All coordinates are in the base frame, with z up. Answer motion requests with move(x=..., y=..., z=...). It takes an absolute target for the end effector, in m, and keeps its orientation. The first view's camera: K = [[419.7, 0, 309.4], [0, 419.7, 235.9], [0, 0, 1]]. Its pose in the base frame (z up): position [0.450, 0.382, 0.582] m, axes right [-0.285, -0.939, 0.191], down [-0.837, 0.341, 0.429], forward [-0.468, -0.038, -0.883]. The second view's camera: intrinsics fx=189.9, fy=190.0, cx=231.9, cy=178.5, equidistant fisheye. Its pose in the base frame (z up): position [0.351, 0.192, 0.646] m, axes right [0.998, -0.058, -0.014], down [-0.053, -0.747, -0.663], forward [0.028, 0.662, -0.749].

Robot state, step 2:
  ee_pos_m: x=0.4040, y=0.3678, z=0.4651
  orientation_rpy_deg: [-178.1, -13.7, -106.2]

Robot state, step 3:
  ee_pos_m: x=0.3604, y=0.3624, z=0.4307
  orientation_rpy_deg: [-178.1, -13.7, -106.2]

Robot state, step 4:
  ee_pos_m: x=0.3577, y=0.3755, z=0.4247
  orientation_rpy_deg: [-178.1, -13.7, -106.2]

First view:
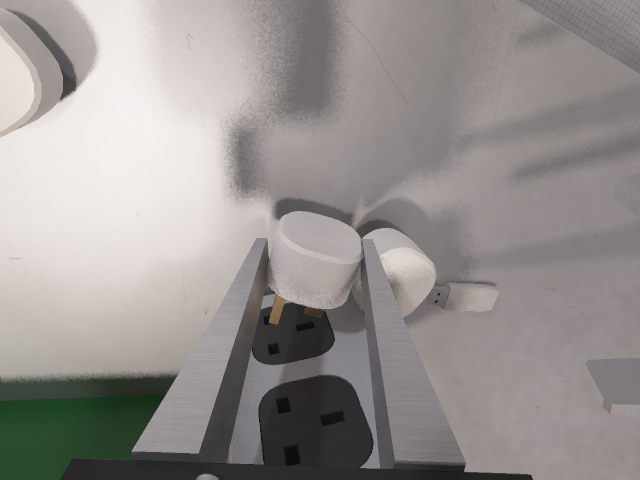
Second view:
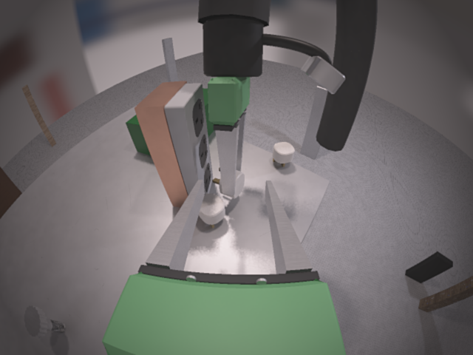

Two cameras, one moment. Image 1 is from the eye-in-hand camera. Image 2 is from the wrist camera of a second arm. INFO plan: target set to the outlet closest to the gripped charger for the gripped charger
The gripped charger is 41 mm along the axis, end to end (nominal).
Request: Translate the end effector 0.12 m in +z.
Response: move(x=0.3577, y=0.3755, z=0.5447)
